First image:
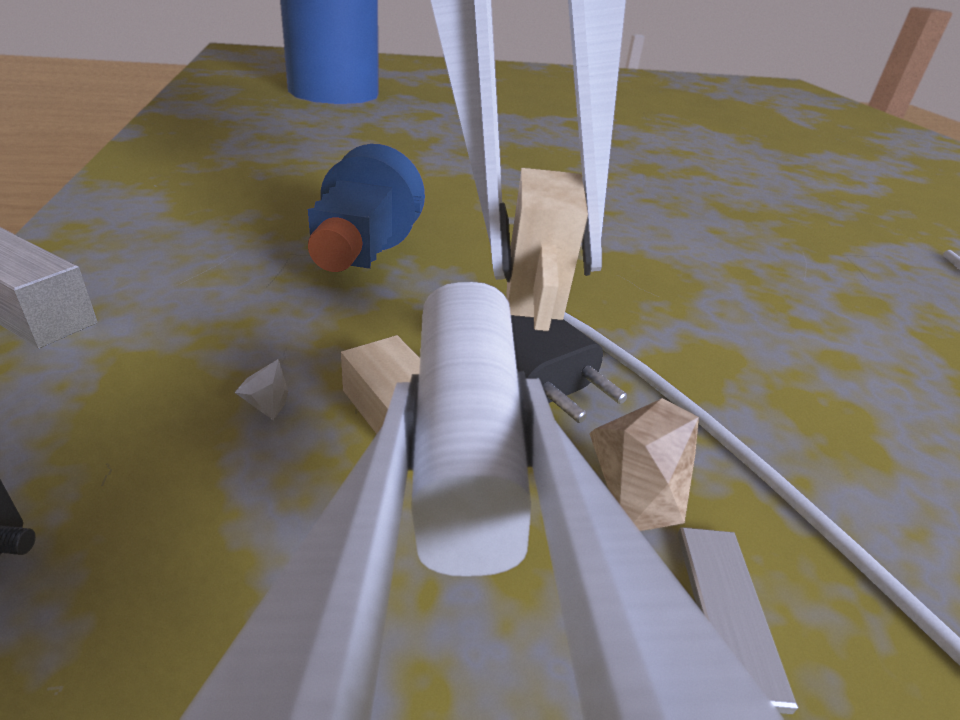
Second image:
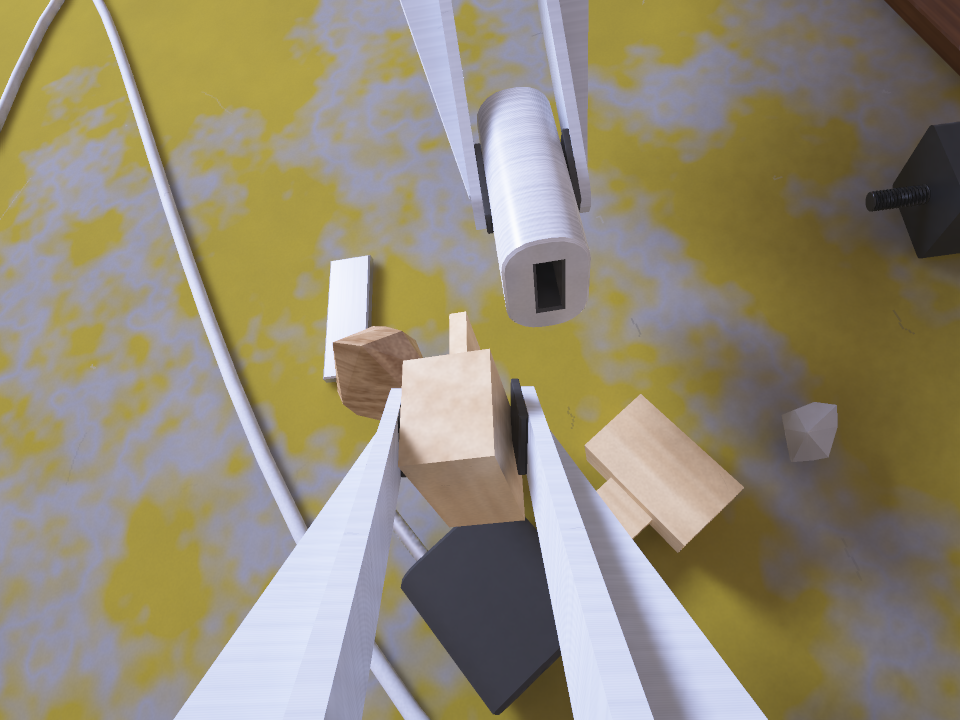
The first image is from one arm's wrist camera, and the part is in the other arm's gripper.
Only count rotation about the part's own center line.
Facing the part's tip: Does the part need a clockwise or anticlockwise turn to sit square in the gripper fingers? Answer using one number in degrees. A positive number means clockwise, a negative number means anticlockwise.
-13
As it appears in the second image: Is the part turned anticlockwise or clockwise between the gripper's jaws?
Anticlockwise
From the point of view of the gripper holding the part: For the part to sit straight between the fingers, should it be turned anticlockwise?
No
